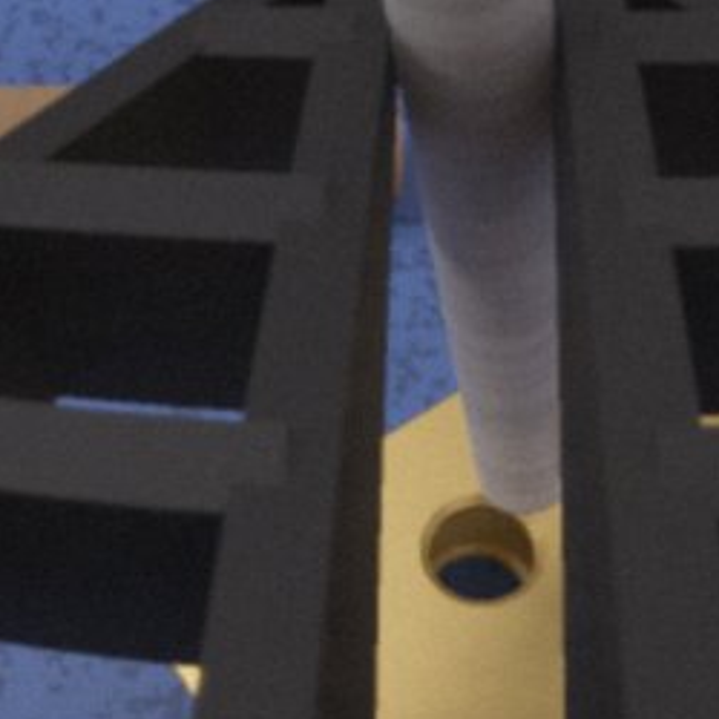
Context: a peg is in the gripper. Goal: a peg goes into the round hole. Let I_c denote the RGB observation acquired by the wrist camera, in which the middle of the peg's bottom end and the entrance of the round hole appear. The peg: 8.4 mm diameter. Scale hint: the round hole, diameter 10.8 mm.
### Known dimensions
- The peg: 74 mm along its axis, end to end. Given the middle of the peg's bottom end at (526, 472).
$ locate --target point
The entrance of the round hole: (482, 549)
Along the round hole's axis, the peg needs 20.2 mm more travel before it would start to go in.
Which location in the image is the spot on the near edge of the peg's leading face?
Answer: (521, 511)
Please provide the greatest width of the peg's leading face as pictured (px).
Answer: 87 px
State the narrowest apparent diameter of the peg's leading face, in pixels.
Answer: 76 px
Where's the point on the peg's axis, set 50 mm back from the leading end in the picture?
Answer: (479, 93)
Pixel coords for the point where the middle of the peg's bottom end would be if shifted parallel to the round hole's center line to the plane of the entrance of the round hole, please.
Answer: (512, 550)
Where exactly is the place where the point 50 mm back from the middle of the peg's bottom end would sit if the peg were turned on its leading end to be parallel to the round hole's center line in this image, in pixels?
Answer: (587, 95)
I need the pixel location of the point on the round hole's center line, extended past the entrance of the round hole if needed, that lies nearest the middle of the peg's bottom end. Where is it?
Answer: (491, 471)
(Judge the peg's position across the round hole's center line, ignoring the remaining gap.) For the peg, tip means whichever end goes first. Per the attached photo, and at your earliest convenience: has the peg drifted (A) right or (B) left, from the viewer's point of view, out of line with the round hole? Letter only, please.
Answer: A
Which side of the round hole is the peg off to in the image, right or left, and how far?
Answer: Right, 3.0 mm
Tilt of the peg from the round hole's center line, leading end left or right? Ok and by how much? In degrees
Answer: right, 7°
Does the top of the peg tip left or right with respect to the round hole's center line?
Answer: left
